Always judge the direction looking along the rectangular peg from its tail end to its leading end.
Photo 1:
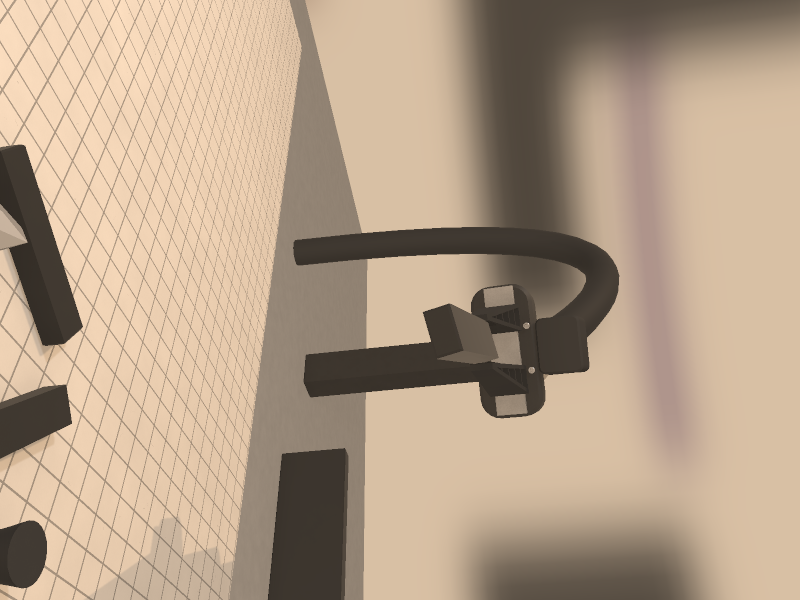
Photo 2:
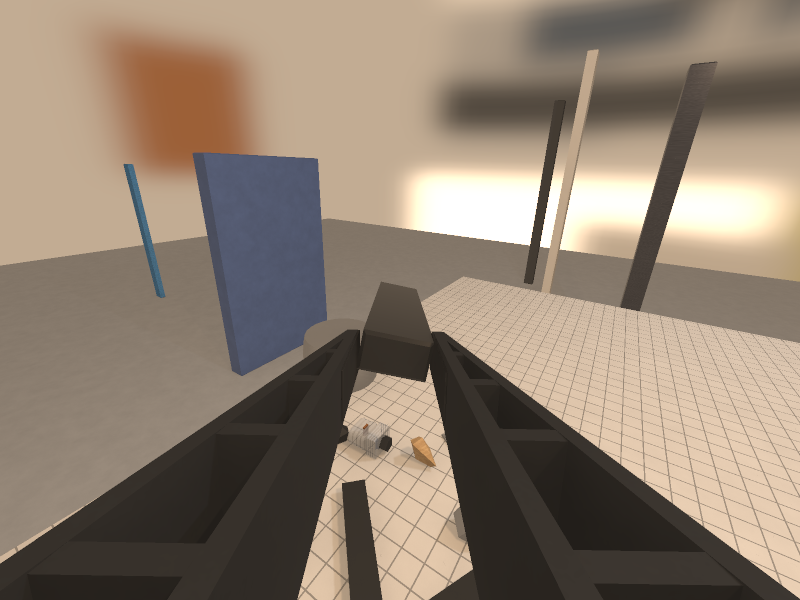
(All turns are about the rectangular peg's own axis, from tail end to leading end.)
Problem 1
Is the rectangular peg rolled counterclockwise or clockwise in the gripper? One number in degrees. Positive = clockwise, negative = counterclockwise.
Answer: 10.6
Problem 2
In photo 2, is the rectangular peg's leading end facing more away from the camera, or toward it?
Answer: away
